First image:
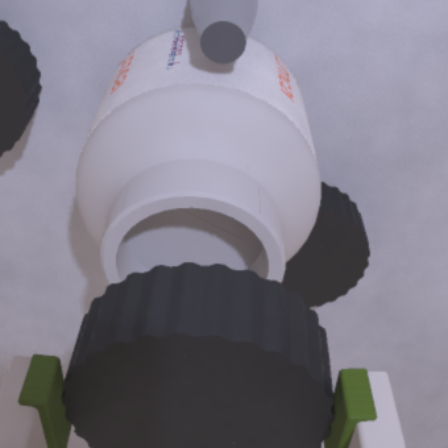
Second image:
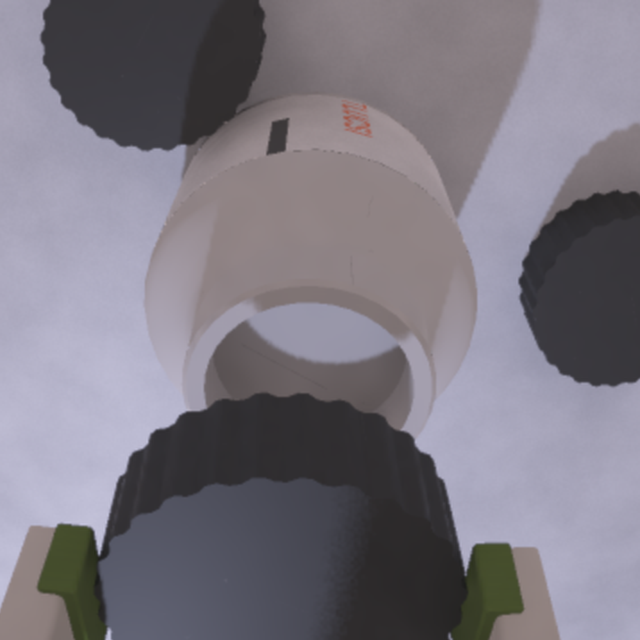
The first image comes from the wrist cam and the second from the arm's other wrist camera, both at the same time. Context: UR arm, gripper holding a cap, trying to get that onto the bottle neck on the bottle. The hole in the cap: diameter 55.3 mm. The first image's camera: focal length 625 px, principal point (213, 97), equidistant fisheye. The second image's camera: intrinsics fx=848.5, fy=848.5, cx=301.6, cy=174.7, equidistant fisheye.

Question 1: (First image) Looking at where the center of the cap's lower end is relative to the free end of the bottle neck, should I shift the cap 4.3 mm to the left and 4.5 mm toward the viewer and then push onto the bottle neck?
No. That move goes the wrong way. Tilt the cap's back end 2 deg to the right, pivoting on its leading end. Move the cap 4.3 mm to the left and 4.5 mm away from the viewer. Then push it straight on.
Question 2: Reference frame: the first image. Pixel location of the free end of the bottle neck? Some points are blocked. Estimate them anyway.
(192, 268)
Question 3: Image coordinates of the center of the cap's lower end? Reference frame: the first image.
(203, 354)
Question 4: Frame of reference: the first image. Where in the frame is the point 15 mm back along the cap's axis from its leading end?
(198, 402)
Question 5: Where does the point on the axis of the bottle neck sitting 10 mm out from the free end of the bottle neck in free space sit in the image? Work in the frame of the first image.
(190, 292)
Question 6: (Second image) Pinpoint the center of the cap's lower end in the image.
(281, 525)
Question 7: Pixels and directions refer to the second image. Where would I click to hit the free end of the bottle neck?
(308, 394)
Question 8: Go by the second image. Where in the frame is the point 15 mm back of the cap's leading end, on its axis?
(280, 586)
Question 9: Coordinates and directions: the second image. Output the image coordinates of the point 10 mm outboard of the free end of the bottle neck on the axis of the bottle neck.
(308, 422)
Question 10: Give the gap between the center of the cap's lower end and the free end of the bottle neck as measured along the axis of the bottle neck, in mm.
36.2 mm
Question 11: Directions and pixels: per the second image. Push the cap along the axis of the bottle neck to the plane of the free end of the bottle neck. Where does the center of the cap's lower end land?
(287, 409)
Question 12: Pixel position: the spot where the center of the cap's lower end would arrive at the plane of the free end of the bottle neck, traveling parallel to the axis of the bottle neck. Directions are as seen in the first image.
(207, 258)
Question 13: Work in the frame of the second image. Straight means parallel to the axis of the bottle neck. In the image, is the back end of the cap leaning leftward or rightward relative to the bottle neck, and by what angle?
Rightward, 2°
